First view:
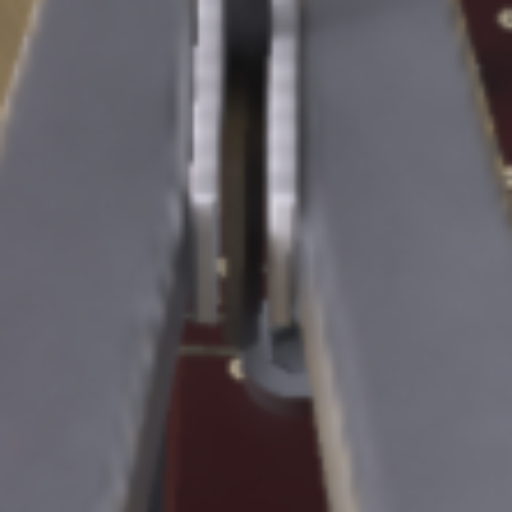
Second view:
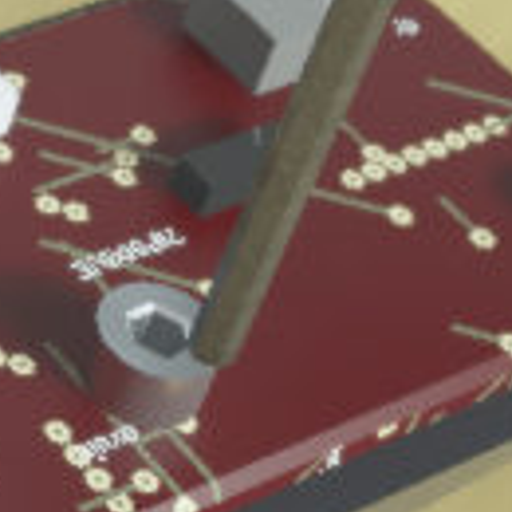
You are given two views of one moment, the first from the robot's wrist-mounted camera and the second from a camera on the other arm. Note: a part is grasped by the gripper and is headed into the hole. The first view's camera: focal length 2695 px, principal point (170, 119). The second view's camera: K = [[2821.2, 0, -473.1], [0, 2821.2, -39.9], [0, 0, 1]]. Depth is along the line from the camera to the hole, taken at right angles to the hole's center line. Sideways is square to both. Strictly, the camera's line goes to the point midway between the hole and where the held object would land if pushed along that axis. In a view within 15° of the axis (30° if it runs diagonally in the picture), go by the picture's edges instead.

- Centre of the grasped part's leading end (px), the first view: (242, 332)
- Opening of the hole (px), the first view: (295, 344)
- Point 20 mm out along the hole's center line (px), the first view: (302, 243)
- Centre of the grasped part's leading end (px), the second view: (209, 352)
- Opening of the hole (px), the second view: (160, 330)
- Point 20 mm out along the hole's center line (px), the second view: (258, 96)
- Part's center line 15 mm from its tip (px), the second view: (285, 178)
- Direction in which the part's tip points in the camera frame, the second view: [-0.14, 0.75, 0.64]
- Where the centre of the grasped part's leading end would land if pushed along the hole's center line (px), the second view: (199, 374)
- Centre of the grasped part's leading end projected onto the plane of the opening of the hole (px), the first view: (242, 341)
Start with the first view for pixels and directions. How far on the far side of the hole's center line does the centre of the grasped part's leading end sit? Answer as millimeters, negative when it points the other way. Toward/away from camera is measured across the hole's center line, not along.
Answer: 0.1
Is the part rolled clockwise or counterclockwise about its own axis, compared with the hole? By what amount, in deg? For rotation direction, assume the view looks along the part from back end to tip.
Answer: 1° counterclockwise
